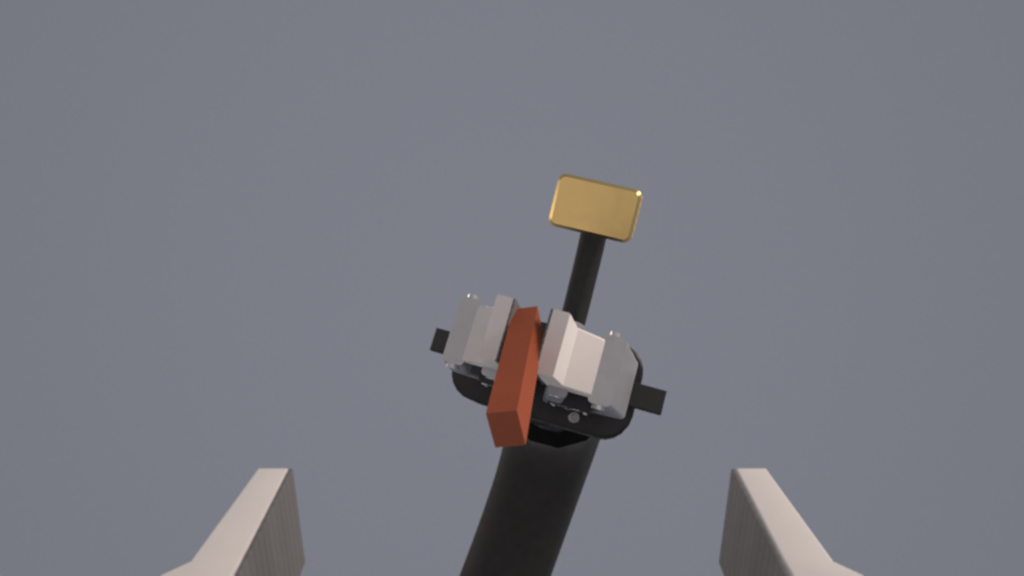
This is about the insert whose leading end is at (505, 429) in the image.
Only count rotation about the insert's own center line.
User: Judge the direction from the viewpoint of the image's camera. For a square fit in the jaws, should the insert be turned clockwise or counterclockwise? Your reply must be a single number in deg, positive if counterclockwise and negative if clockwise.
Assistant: -20
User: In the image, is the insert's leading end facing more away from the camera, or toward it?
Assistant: Toward
